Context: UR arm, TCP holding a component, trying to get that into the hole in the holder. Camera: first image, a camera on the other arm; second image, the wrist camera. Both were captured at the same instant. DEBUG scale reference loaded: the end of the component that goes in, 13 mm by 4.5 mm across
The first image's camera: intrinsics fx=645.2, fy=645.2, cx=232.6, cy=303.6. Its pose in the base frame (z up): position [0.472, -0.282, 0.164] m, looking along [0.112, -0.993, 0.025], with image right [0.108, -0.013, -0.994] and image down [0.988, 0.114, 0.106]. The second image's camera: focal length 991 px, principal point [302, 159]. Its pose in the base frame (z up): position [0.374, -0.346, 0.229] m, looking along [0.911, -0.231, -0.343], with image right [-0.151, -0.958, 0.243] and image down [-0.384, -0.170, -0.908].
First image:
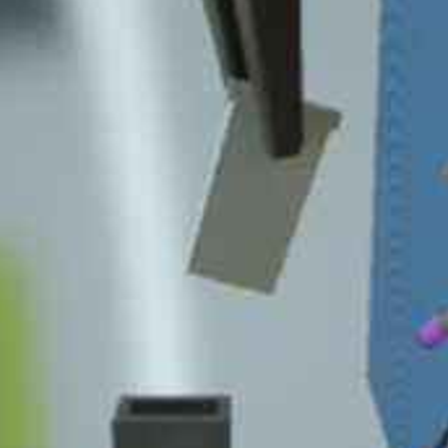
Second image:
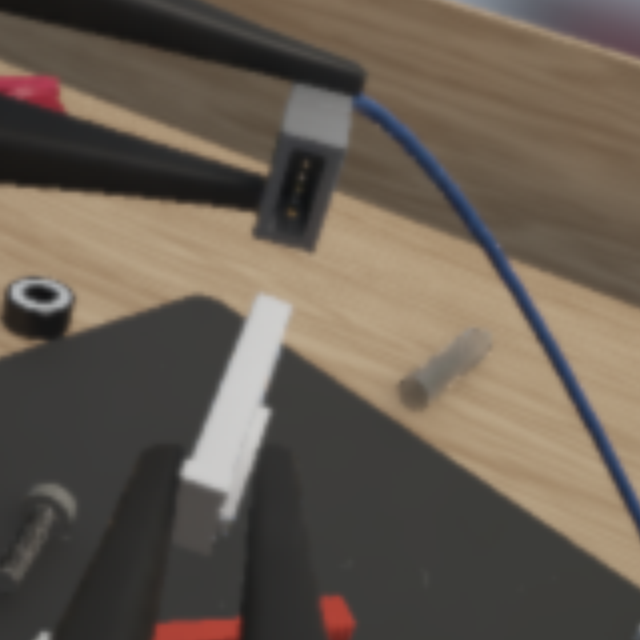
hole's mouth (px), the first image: [173, 407]
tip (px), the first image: [229, 279]
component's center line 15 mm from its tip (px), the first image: [260, 180]
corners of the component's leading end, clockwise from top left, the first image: [186, 261], [271, 284], [273, 297], [183, 273]
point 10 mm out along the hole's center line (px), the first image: [171, 347]
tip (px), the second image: [266, 329]
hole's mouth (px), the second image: [297, 194]
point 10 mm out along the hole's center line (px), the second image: [290, 230]
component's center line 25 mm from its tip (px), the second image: [199, 507]
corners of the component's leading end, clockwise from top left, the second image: [257, 291], [293, 303], [274, 365], [241, 354]
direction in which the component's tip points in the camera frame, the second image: [0.26, -0.63, 0.74]
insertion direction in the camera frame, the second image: [0.09, -0.43, 0.90]
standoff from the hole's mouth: 20.5 mm
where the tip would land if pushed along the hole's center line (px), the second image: [284, 245]
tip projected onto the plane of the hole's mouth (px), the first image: [229, 406]
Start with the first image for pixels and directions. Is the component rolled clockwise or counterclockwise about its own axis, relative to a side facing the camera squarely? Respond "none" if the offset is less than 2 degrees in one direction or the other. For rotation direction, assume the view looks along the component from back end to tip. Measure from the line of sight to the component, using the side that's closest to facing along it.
counterclockwise
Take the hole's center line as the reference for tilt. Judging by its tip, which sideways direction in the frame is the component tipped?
Left
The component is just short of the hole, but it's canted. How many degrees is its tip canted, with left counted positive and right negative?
+16°
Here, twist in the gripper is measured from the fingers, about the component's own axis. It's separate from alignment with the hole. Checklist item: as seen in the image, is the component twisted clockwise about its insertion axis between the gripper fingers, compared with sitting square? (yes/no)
Yes
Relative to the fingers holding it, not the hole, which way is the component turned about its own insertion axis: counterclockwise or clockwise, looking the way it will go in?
Clockwise
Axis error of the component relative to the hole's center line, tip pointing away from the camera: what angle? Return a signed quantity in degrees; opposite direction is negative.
7
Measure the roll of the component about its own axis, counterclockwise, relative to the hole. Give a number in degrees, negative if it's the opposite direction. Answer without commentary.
0
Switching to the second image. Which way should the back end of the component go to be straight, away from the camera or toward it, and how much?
Toward the camera, 16 degrees.
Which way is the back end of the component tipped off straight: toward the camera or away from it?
The back end is tipped away from the camera.
